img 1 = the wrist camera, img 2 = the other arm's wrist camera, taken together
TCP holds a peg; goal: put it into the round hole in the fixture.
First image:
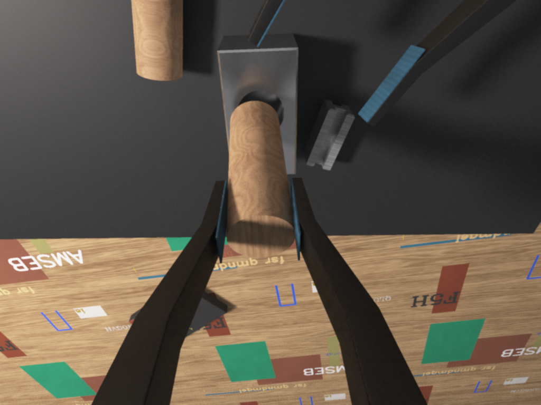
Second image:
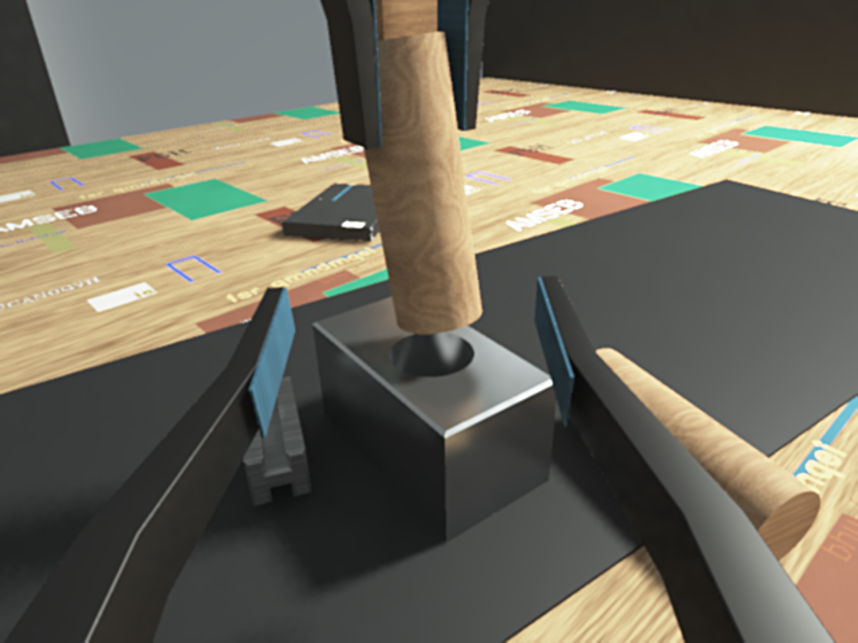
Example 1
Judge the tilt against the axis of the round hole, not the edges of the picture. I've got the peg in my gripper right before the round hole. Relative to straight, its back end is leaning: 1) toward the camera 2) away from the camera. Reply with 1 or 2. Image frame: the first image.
2
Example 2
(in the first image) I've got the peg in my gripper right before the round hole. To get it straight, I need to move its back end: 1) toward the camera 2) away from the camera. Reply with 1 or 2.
1
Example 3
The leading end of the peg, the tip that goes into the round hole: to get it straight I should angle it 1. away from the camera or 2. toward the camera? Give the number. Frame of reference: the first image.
1
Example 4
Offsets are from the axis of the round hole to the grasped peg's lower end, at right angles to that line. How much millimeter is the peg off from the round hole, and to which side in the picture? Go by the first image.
3 mm to the left
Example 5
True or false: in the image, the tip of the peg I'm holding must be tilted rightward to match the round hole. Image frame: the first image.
True
